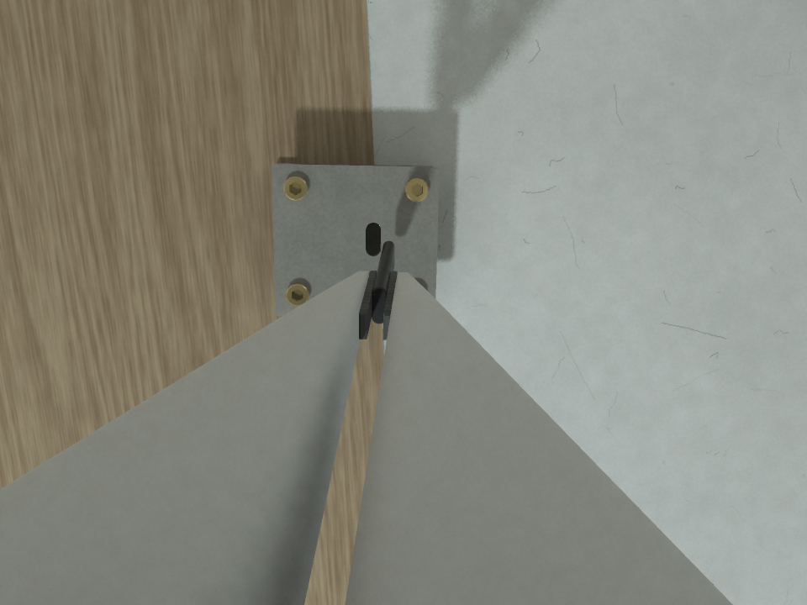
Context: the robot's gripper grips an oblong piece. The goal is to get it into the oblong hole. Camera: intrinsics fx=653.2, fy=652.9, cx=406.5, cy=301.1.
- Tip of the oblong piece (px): [388, 255]
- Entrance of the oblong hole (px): [373, 239]
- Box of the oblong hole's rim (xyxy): [365, 222, 381, 256]
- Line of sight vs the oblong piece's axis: 16°
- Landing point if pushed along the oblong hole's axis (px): [386, 250]
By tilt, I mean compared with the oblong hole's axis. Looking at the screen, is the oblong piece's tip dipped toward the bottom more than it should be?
No
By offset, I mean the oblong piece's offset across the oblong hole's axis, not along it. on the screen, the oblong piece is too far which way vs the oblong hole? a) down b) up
a
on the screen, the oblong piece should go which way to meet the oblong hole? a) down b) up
b
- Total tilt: 10°
